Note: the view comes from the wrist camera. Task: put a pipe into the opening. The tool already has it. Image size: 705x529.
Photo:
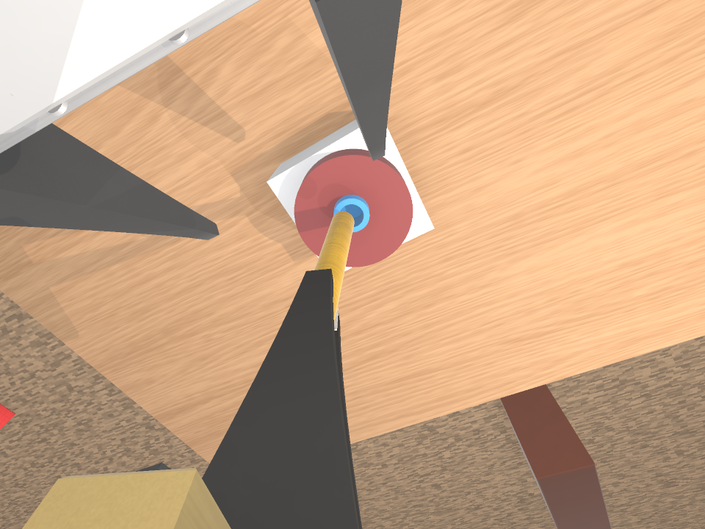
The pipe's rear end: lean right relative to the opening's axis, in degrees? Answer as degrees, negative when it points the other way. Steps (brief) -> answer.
Leading end at [343, 221]
50 mm back along its center line: [333, 256]
If it were straight, that would be at [341, 255]
The difference has a component of 7.4 px left
At about 1.76 px/mm, that's 7.4 / 1.76 = 4.2 mm
Its rear end leans asin(4.2 / 50) = 5° that way, so its leading end points right
Answer: -5

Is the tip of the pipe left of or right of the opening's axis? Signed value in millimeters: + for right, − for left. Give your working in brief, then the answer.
Leading end at [343, 221], opening at [351, 216]
Gap along the axis ≈ 9.7 mm
Pushed straight in, it lands at [343, 216]
Its miss has a component of 8.0 px left
Scale that way ≈ 1.39 px/mm
Offset = 8.0 / 1.39 = 5.8 mm
Answer: -5.8

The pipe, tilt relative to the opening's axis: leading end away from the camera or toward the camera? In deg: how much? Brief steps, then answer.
Leading end at [343, 221]
50 mm back along its center line: [333, 256]
If it were straight, that would be at [341, 255]
The difference has a component of 0.9 px away from the camera
At about 1.55 px/mm, that's 0.9 / 1.55 = 0.6 mm
Its rear end leans asin(0.6 / 50) = 1° that way, so its leading end points toward the camera
Answer: 1 deg toward

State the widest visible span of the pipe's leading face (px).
22

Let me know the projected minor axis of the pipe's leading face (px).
21

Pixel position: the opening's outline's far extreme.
[351, 227]

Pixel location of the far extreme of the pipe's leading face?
[342, 232]

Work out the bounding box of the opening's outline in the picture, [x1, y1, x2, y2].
[339, 204, 363, 227]

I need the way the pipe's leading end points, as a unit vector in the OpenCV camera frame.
[0.08, -0.50, 0.86]

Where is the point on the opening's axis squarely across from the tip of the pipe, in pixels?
[351, 221]
